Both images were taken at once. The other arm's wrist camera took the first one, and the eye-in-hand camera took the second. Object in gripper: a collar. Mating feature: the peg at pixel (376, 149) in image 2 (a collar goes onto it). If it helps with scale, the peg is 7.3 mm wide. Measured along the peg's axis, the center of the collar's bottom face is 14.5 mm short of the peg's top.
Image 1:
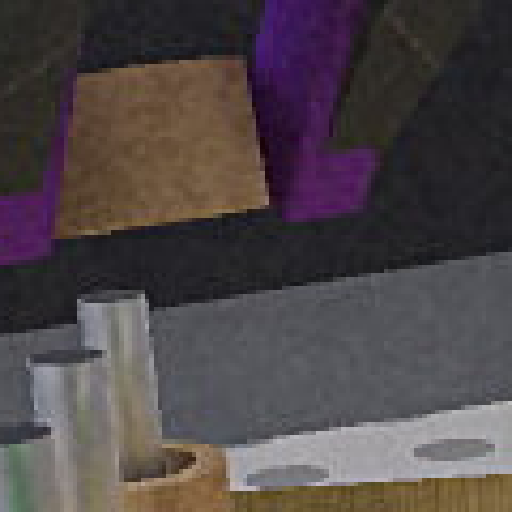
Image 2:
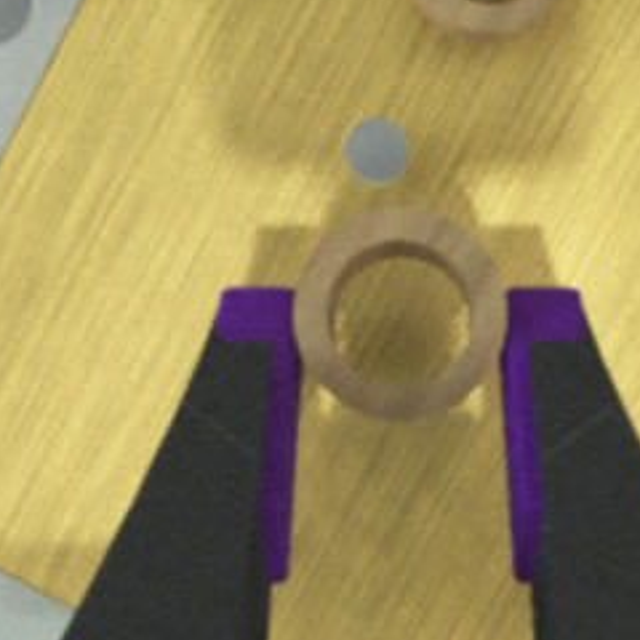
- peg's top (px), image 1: [66, 356]
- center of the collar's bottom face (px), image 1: [150, 224]
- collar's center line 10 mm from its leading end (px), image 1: [129, 108]
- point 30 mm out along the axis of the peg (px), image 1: [24, 36]
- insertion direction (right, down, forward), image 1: [0.06, 0.94, 0.34]
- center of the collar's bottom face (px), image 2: [401, 324]
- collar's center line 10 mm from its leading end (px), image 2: [400, 315]
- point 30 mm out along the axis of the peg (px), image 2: [371, 133]
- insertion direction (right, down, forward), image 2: [0.00, -0.11, 0.99]
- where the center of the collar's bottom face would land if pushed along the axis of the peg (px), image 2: [401, 316]
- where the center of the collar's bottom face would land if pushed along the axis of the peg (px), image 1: [169, 385]
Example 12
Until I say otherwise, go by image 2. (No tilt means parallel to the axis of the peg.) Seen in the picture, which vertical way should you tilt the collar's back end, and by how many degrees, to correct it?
Down, 9°
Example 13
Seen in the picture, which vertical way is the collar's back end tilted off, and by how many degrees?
Up, 9°
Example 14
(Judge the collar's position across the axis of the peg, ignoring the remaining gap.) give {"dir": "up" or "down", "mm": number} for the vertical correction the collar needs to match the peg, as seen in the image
{"dir": "up", "mm": 19.3}
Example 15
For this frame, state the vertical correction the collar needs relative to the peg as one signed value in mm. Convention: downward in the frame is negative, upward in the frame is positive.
+19.3 mm
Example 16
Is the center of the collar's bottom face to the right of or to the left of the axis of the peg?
right
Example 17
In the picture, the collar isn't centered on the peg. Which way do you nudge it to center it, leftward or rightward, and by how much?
Leftward, 2.9 mm
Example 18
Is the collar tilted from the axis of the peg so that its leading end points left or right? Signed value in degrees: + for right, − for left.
1
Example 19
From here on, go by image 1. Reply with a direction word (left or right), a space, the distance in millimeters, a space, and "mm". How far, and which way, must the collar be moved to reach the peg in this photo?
left 9.0 mm
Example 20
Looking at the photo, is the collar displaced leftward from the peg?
No
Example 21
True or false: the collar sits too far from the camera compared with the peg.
False
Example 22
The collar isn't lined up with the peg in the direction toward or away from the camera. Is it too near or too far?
Too near
